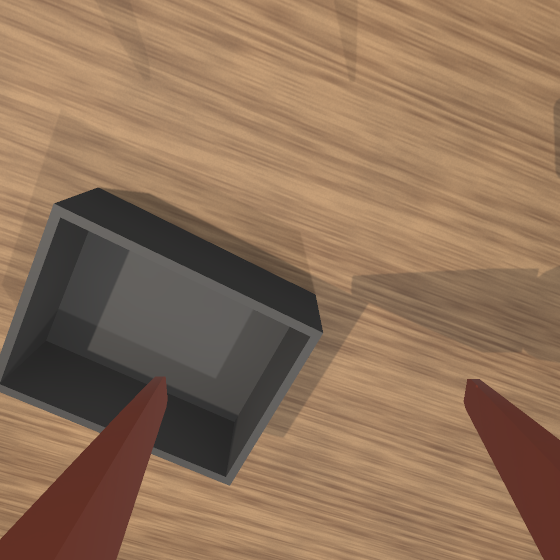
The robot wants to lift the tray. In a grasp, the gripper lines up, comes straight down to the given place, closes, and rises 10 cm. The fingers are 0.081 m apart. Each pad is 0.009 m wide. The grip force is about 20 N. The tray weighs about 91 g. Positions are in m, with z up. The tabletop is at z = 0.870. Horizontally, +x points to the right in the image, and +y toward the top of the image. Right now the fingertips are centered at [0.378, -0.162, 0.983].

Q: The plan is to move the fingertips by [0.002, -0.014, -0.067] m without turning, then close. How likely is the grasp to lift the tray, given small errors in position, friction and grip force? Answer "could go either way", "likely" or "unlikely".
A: could go either way

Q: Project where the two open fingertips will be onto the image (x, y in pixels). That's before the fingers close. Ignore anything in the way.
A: [212, 328] and [404, 329]

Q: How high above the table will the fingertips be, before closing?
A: 0.046 m
